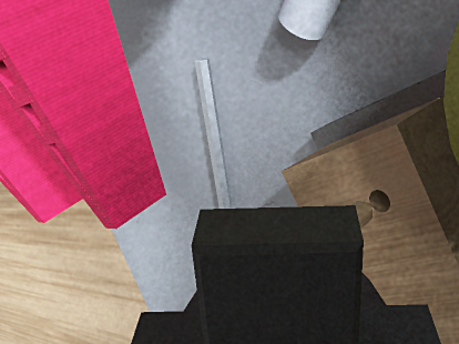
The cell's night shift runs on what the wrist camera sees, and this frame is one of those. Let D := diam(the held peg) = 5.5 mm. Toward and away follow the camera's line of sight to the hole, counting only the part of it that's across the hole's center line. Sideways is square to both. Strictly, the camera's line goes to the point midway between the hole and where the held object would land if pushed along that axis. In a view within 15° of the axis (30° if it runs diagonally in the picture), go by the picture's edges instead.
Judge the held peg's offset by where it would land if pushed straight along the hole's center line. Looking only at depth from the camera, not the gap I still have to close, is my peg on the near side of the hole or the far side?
It's on the near side.
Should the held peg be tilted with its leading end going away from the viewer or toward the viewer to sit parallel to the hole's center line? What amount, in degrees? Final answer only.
4.4 degrees toward
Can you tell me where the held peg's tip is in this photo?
x=368, y=206
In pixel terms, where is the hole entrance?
x=379, y=201
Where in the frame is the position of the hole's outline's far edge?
x=372, y=206
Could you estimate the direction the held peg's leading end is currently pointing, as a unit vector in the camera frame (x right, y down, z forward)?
[0.54, -0.44, 0.71]
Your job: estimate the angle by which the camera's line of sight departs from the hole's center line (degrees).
40.4
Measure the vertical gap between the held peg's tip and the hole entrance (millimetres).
7.8
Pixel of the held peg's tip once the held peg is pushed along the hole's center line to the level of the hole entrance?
x=386, y=193
